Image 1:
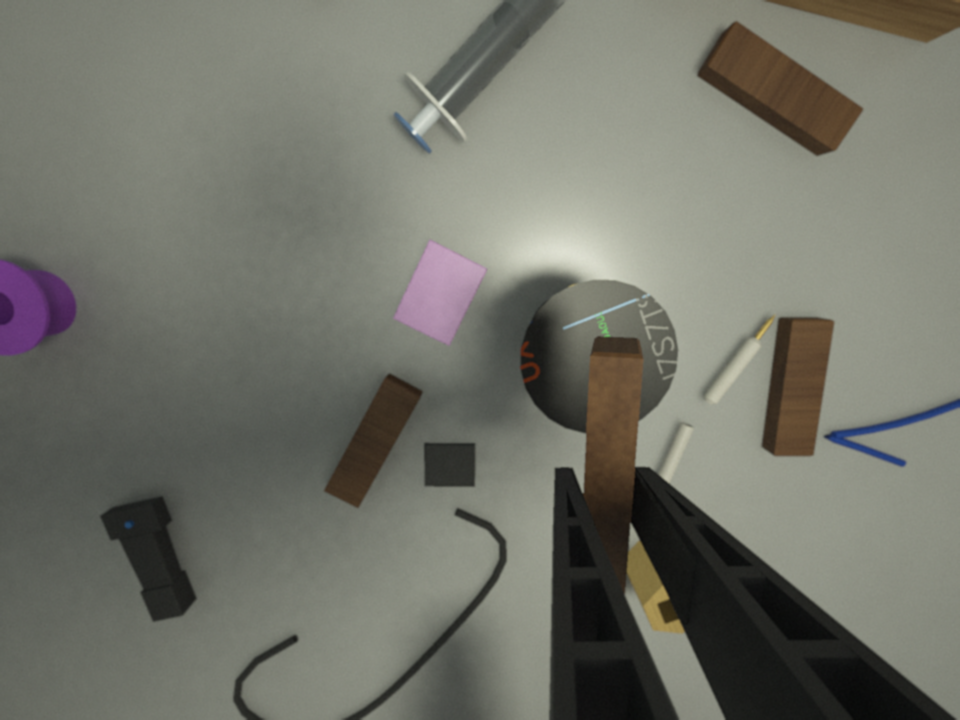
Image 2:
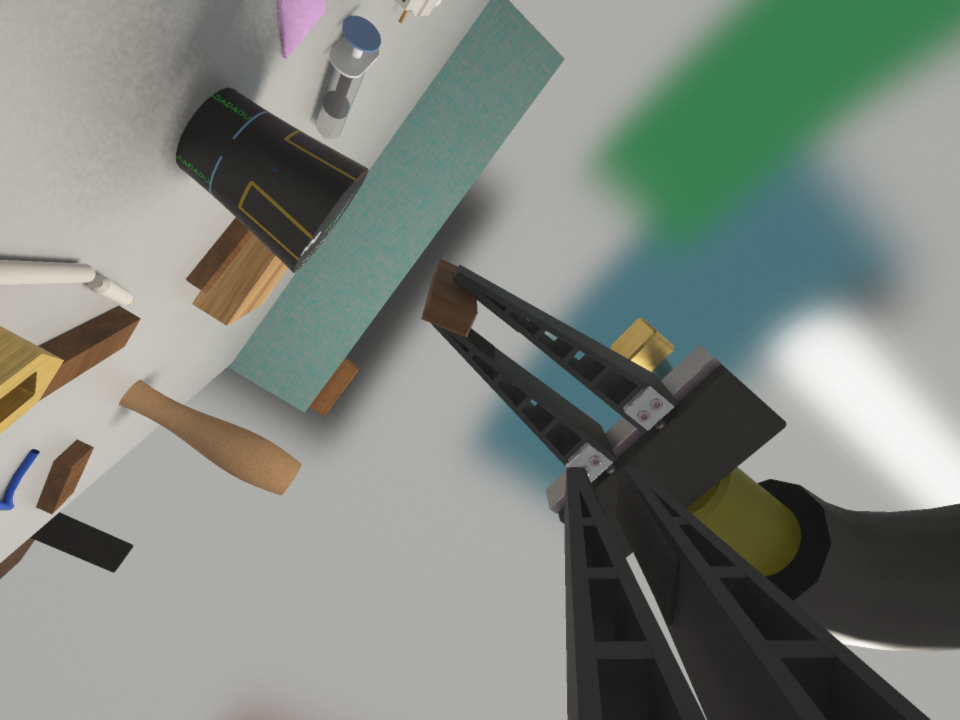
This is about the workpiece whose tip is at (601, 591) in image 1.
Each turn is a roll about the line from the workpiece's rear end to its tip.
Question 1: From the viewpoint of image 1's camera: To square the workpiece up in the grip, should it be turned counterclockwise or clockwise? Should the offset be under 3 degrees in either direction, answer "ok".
Counterclockwise
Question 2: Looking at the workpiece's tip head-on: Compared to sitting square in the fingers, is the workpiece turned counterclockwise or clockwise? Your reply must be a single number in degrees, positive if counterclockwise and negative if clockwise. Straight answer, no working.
16
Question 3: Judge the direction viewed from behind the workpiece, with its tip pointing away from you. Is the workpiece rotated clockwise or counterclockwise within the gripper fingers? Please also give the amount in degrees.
Clockwise, 16 degrees
